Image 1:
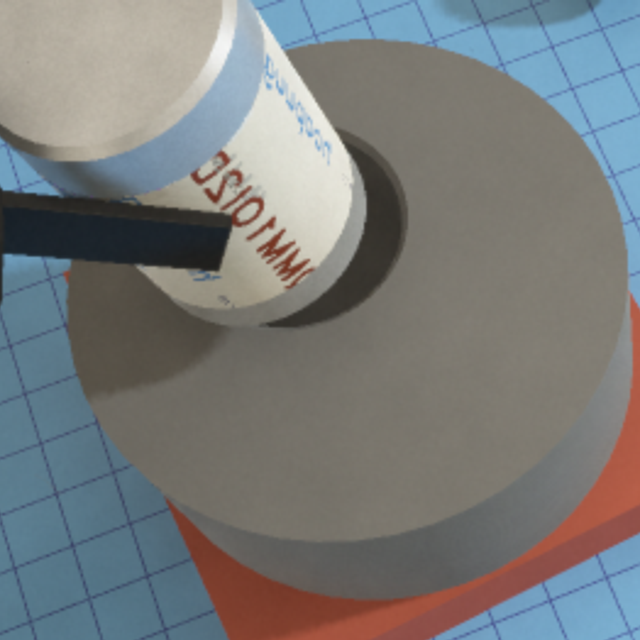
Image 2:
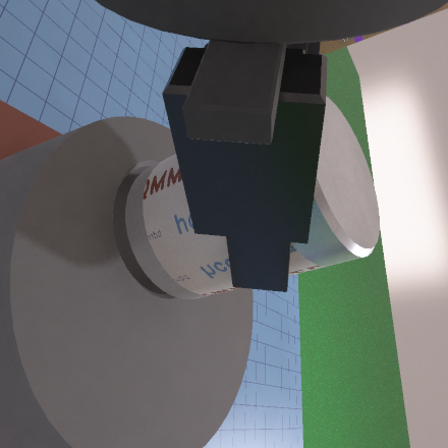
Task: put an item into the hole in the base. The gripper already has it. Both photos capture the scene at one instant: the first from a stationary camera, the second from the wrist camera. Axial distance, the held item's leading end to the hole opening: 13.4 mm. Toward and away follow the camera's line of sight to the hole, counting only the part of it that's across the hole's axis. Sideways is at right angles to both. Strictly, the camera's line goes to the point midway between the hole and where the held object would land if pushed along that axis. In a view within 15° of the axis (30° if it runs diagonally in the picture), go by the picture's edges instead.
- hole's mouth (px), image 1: (289, 224)
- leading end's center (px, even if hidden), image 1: (260, 225)
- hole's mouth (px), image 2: (166, 227)
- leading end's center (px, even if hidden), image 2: (179, 230)
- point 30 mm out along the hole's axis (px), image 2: (222, 214)
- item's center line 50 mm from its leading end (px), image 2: (279, 193)
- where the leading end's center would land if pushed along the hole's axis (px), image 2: (154, 236)
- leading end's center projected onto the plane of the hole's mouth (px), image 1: (274, 253)
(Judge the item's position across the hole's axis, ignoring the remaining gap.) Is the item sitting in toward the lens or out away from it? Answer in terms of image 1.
in
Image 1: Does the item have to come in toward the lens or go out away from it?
out
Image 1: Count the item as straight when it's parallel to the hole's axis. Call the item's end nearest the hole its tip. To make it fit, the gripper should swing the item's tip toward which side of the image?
Left
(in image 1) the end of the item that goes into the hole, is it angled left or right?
right
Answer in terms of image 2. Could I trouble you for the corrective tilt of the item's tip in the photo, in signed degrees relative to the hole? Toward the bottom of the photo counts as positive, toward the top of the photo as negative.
-6°
